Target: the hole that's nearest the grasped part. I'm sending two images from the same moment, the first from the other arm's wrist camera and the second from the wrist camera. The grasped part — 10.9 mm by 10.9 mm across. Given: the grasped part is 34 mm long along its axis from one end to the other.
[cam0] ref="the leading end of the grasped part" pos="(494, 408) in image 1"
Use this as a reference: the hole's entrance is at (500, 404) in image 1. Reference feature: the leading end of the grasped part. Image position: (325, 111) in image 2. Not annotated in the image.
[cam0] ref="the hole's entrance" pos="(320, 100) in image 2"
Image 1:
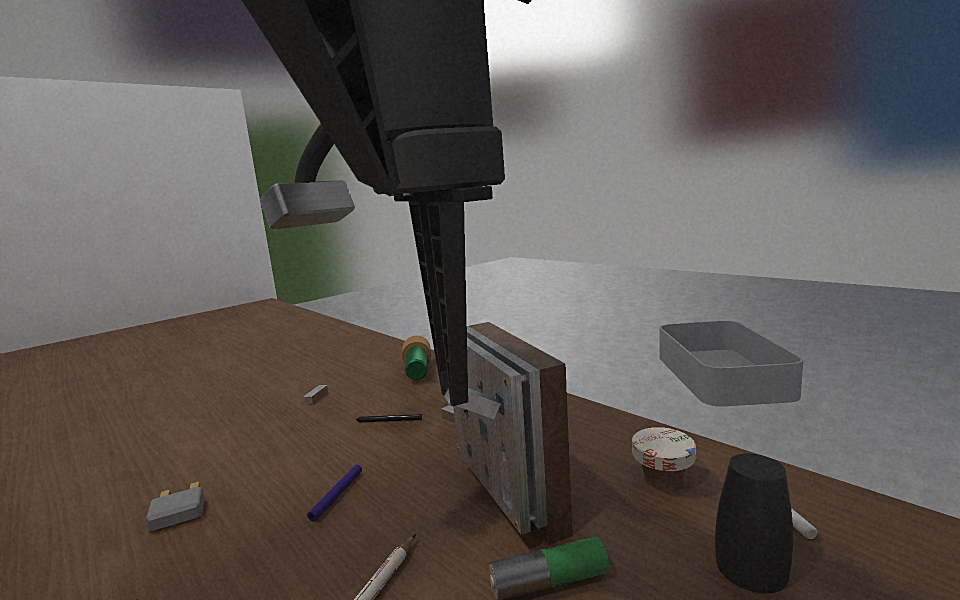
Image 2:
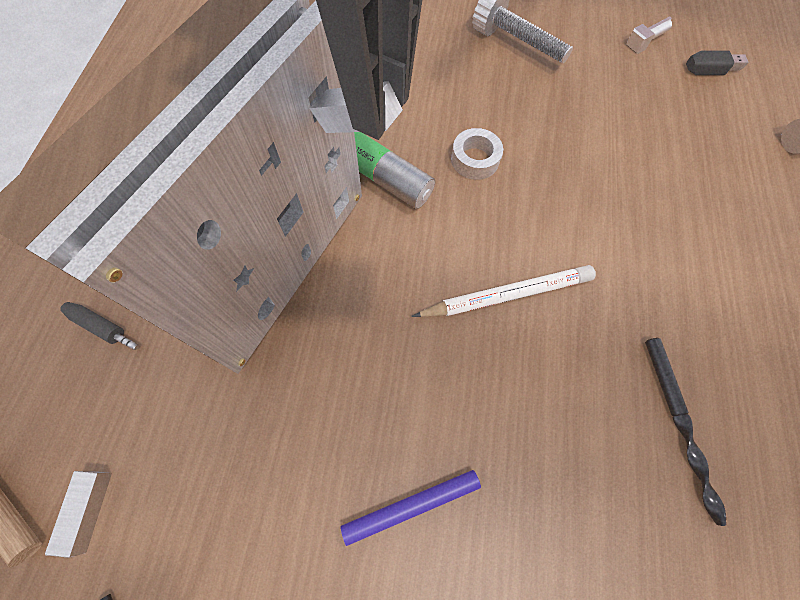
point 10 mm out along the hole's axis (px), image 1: (485, 408)
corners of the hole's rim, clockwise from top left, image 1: (495, 392), (503, 399), (504, 417), (496, 409)
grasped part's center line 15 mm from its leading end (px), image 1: (475, 401)
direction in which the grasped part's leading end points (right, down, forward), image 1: [0.85, 0.38, 0.37]
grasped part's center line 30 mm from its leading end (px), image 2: (379, 107)
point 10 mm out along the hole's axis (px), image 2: (342, 109)
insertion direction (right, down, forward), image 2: [-0.88, -0.45, 0.17]
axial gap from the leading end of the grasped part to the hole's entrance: 3.1 mm
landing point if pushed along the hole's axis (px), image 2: (318, 108)
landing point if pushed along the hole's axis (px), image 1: (499, 407)
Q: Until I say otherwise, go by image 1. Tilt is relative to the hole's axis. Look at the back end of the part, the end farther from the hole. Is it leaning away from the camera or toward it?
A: Toward it
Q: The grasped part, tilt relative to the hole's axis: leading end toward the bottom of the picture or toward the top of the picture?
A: down
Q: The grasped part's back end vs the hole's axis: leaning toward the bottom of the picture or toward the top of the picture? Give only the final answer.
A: up
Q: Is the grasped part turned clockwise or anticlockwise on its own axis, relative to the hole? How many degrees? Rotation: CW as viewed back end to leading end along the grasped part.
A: 0 degrees
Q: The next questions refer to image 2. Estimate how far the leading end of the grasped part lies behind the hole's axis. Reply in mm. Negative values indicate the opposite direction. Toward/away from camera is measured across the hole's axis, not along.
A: 0.8
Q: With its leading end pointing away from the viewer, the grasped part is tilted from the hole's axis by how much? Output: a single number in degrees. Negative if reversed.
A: 27
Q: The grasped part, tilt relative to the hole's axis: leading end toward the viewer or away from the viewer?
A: away
